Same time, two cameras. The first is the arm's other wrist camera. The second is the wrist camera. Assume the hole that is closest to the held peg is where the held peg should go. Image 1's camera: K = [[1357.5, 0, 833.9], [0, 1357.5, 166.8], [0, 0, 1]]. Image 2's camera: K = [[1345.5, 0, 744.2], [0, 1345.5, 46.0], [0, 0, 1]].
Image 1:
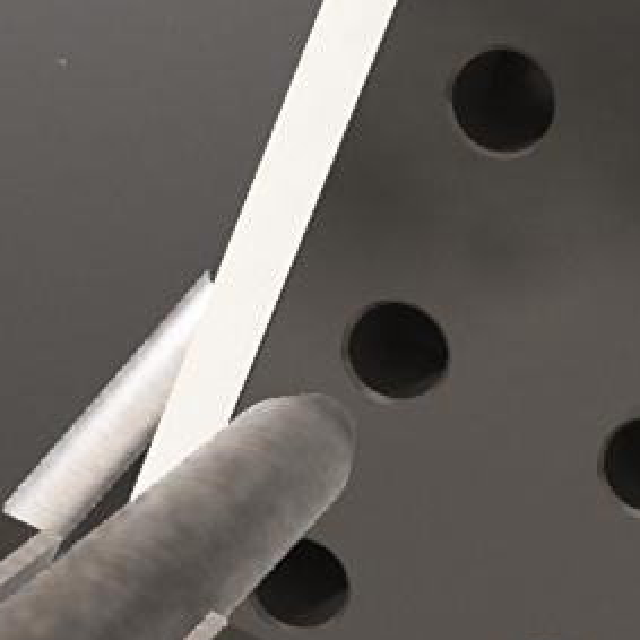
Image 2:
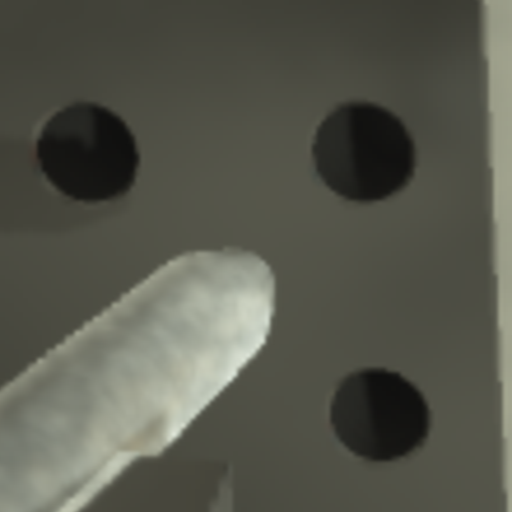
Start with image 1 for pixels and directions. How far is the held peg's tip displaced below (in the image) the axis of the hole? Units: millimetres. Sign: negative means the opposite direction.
-3.1
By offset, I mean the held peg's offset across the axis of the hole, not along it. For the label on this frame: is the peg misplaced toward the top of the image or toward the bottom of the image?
Top
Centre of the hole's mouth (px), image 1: (395, 353)
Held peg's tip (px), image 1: (319, 429)
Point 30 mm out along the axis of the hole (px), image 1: (283, 457)
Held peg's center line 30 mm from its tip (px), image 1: (148, 586)
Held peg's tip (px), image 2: (238, 284)
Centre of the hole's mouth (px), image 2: (360, 154)
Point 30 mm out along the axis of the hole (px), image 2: (260, 237)
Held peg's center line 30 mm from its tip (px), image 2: (70, 435)
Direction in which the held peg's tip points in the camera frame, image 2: [0.03, -0.18, 0.98]
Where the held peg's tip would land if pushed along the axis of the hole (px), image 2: (344, 192)
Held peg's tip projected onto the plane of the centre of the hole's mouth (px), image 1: (427, 327)
